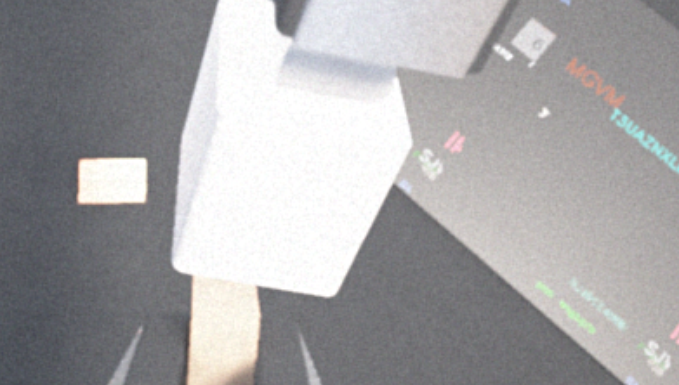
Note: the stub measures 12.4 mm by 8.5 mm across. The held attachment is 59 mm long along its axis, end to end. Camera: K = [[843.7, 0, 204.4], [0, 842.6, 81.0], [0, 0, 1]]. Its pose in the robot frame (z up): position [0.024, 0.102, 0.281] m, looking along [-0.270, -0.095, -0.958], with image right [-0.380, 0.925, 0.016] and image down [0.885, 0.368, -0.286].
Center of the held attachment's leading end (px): (254, 208)
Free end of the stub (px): (224, 291)
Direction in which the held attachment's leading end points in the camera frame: [-0.21, 0.76, 0.62]
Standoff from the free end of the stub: 13.6 mm
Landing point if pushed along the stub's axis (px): (246, 308)

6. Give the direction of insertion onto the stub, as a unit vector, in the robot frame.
[0.83, 0.28, -0.48]

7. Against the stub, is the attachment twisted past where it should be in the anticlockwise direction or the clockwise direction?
anticlockwise

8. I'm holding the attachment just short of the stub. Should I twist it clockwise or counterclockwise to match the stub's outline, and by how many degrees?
Clockwise, 2 degrees.

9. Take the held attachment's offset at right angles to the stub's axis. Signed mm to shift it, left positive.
3.0 mm

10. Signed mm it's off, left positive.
-3.0 mm

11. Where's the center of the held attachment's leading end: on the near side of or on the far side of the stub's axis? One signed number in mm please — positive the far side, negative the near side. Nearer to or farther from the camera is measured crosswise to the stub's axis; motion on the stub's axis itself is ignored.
-4.5

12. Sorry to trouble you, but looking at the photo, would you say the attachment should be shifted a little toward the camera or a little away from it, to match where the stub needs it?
away

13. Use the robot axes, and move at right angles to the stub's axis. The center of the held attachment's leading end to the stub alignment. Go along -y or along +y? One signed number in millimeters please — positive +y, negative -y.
-3.3

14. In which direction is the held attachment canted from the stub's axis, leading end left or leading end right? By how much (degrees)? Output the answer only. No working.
Left, 11°

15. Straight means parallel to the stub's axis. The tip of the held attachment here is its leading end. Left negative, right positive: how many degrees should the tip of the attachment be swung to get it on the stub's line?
11°

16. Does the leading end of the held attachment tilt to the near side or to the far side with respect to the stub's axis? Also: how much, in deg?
Far side, 26°

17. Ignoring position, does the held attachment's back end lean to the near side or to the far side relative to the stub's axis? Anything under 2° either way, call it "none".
Near side

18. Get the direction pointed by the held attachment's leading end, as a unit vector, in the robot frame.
[0.58, 0.03, -0.81]

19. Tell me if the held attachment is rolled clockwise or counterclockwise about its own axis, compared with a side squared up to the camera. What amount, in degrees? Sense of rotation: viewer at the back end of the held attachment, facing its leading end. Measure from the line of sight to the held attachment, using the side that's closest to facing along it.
Counterclockwise, 15°
